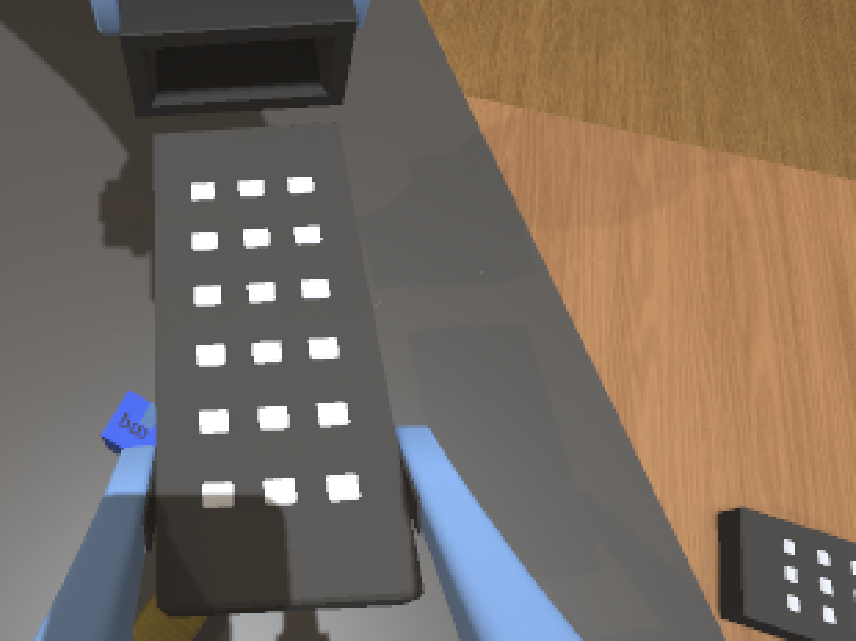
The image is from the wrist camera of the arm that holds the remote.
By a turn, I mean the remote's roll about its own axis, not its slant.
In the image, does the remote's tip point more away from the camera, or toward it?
Away

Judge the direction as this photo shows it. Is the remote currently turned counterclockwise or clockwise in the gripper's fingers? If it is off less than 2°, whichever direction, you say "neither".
Clockwise
